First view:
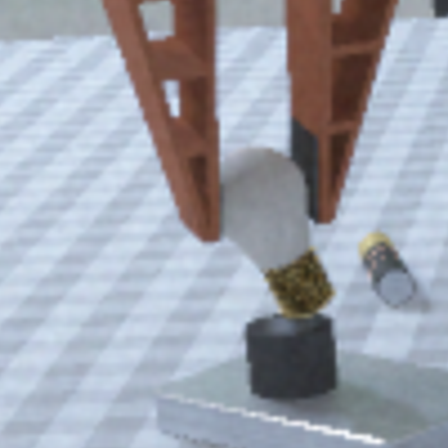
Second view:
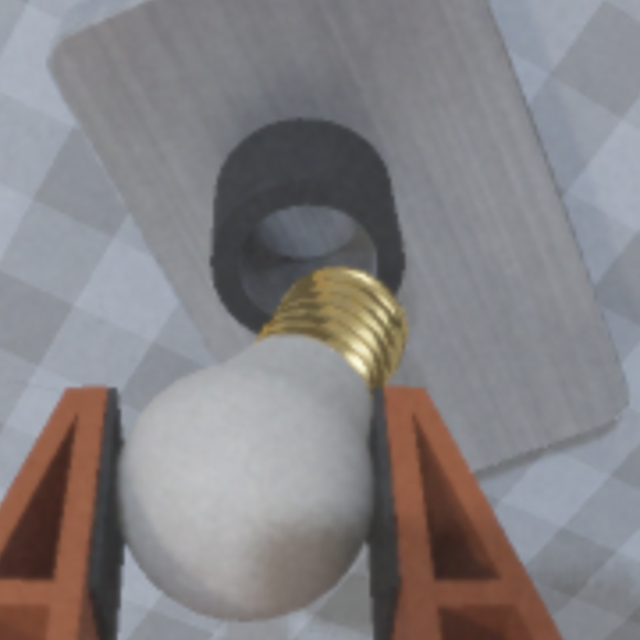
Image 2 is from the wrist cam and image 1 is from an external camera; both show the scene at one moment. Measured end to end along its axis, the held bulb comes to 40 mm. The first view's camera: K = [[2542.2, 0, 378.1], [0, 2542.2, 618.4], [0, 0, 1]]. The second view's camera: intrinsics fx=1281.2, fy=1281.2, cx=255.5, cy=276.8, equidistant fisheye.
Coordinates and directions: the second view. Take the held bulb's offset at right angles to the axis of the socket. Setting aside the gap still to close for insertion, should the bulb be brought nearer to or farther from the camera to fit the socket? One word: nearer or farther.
nearer
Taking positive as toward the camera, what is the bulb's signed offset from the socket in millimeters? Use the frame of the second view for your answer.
-4.2 mm
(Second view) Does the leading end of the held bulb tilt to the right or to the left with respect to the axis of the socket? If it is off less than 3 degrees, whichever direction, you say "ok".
Right
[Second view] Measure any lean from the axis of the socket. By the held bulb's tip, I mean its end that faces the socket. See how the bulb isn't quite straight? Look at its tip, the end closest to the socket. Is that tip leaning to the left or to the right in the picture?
Right
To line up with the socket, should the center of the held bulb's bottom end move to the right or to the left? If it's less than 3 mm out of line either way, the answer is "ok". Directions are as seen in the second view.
Left
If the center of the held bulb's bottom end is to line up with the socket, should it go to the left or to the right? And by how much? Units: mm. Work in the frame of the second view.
3.7 mm left
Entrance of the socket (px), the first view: (288, 324)
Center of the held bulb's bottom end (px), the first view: (309, 304)
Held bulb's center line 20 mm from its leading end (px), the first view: (272, 230)
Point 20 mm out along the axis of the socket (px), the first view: (281, 239)
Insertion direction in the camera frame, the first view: [0.07, 0.92, 0.38]
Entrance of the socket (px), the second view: (308, 266)
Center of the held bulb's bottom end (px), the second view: (347, 320)
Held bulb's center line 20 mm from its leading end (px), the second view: (280, 433)
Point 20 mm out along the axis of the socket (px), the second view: (315, 378)
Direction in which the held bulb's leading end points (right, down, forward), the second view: [0.37, -0.49, 0.79]
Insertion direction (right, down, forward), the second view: [0.00, -0.53, 0.85]
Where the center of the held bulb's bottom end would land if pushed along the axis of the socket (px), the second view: (345, 296)
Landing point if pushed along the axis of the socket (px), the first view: (311, 325)
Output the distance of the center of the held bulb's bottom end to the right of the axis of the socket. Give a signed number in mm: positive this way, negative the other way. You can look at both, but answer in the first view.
5.2
